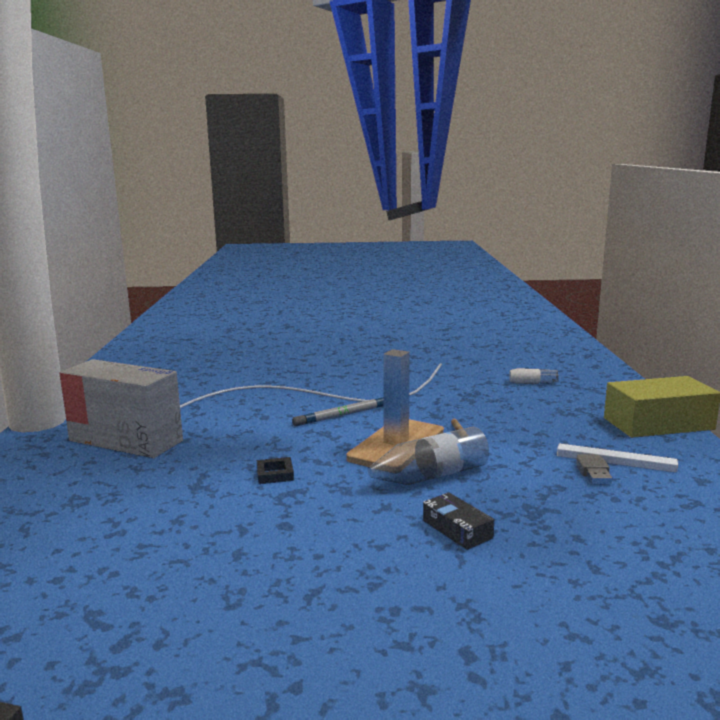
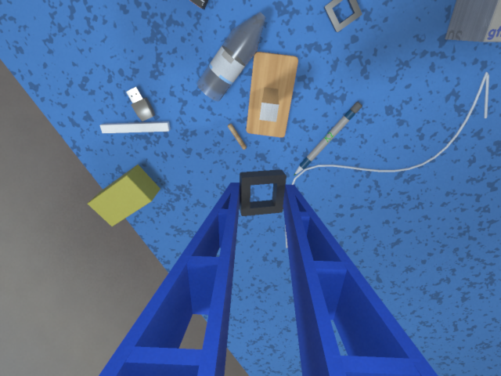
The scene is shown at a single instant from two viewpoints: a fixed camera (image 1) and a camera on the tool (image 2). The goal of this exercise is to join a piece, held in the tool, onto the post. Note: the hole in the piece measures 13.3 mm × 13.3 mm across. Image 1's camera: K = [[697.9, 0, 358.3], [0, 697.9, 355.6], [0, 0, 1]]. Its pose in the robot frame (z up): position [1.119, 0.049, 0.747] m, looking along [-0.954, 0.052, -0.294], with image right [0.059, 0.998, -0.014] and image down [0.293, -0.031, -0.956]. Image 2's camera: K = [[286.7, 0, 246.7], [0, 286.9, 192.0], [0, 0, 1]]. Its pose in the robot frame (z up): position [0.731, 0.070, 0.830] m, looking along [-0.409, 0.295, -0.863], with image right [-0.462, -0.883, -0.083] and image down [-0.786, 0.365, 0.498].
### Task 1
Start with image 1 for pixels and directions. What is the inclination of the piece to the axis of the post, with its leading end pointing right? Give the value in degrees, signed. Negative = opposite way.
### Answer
+15
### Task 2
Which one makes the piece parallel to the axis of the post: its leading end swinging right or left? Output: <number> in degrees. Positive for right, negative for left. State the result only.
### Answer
-15
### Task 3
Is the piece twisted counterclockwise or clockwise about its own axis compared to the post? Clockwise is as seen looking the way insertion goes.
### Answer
counterclockwise
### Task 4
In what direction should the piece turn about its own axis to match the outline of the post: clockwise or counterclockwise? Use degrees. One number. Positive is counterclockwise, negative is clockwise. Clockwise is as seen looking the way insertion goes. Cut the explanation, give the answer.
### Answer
-5
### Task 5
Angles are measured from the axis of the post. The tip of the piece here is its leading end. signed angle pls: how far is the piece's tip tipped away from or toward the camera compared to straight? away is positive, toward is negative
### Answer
-6°
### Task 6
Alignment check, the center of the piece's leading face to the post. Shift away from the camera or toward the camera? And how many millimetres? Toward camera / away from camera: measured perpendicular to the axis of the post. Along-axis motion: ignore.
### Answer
toward, 15.5 mm
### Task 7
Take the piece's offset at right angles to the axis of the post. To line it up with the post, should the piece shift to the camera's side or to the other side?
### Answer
the camera's side
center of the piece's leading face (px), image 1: (410,214)
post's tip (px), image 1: (396,352)
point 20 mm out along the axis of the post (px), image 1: (396,323)
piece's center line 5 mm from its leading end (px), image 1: (408,207)
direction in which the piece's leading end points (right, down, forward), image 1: [0.26, 0.95, 0.17]
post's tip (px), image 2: (269,112)
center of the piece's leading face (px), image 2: (260,189)
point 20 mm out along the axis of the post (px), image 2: (268,119)
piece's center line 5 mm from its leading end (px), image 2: (262,194)
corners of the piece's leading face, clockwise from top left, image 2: (239,171), (282,169), (279,206), (239,209)
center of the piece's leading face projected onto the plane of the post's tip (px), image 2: (265,134)
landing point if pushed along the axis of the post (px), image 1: (409,346)
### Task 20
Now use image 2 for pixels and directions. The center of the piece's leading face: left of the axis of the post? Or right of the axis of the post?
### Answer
left
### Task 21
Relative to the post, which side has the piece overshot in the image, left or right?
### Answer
Left
